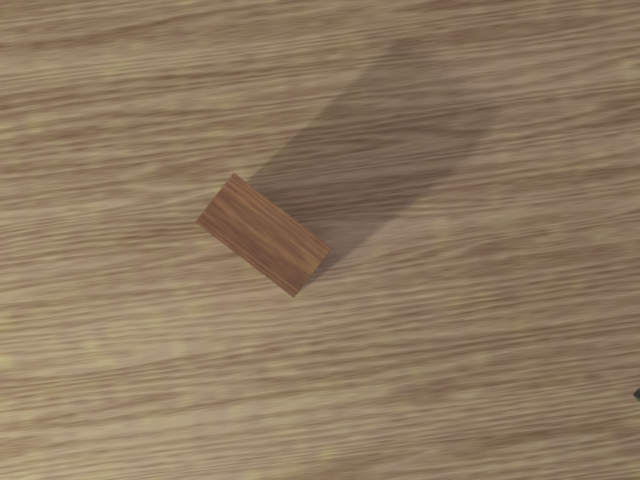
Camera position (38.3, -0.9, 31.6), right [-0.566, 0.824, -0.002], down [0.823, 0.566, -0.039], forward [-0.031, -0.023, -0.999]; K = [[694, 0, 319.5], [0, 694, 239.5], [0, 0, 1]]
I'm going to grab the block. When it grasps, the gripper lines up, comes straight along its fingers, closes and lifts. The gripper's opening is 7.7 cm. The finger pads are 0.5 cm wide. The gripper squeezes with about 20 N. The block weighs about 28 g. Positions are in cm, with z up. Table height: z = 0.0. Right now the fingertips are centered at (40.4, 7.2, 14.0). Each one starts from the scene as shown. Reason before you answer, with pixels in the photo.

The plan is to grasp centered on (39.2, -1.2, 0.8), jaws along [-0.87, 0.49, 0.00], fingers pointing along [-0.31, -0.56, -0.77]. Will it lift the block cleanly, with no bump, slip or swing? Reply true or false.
Open fingertips: (226, 318) and (382, 241)
Their height above the table: 0.8 cm
Way in: clear.
The fingers overlap it by 0.8 cm from their tips.
They only catch its edge, so the first finger pushes it aside.
Answer: false

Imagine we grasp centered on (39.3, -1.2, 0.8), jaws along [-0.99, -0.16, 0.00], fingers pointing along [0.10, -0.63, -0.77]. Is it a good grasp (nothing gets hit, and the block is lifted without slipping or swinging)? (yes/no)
Open fingertips: (266, 360) and (341, 203)
Their height above the table: 0.8 cm
Way in: clear.
The fingers overlap it by 1.0 cm from their tips.
They meet a corner or a slope.
That's too steep for friction to hold.
Answer: no

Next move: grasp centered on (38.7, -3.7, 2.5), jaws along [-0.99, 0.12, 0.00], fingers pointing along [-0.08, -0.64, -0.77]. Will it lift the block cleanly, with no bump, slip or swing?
Open fingertips: (199, 305) and (322, 168)
Their height above the table: 2.5 cm
Way in: clear.
The fingers overlap it by 1.8 cm from their tips.
Width at the pads: 2.5 cm
Once gripped, the pads press on it head-on.
Weight: about 28 g
Center of mass: (267, 237)
The pads can hold that.
Answer: Yes.

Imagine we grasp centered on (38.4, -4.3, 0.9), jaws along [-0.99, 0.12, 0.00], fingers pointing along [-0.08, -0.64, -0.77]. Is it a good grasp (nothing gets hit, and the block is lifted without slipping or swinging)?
Open fingertips: (198, 290) and (314, 160)
Their height above the table: 0.9 cm
Way in: clear.
The fingers overlap it by 3.9 cm from their tips.
Width at the pads: 2.6 cm
Once gripped, the pads press on it head-on.
Weight: about 28 g
Center of mass: (267, 237)
The pads can hold that.
Answer: Yes

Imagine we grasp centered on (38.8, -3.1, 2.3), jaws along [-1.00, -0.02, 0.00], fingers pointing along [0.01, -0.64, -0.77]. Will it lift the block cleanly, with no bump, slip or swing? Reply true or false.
Open fingertips: (222, 324) and (323, 172)
Their height above the table: 2.3 cm
Way in: clear.
The fingers overlap it by 2.0 cm from their tips.
Width at the pads: 2.6 cm
Once gripped, the pads press on it head-on.
Weight: about 28 g
Center of mass: (267, 237)
The pads can hold that.
Answer: true
